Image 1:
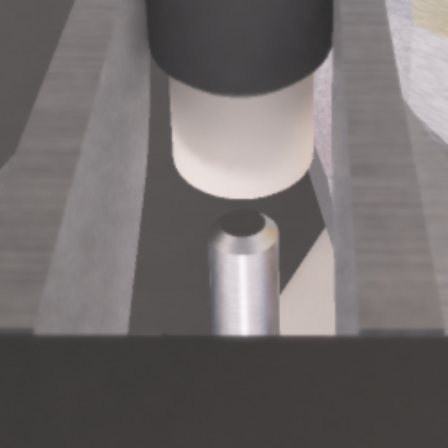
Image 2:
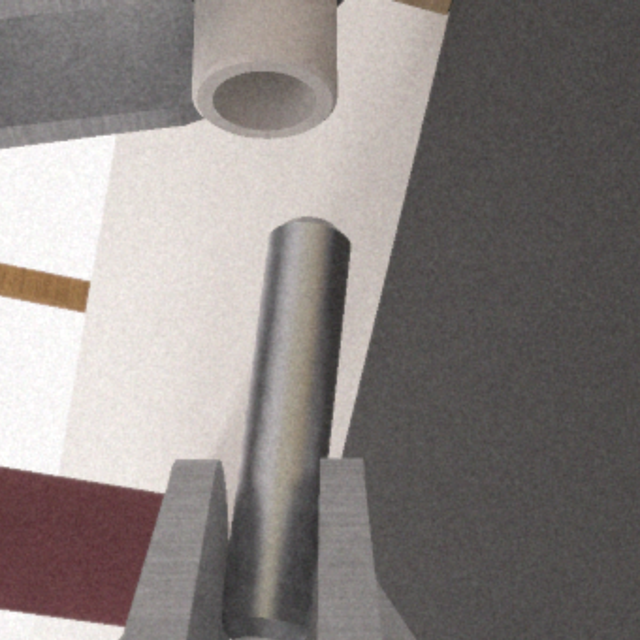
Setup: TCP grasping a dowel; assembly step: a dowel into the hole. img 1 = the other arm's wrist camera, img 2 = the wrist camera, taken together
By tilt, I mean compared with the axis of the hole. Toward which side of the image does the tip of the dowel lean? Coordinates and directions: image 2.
Right

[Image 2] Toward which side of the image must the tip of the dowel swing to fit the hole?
Left

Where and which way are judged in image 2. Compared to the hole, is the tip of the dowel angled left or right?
Right.

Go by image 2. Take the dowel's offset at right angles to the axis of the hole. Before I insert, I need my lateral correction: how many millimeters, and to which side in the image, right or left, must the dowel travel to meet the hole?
4 mm, left
